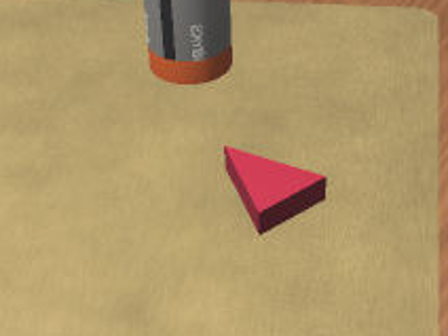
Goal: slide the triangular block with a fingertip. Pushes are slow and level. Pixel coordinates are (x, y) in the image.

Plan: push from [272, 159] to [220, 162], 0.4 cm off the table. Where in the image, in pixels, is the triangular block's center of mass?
[269, 188]

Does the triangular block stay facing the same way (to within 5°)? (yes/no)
no
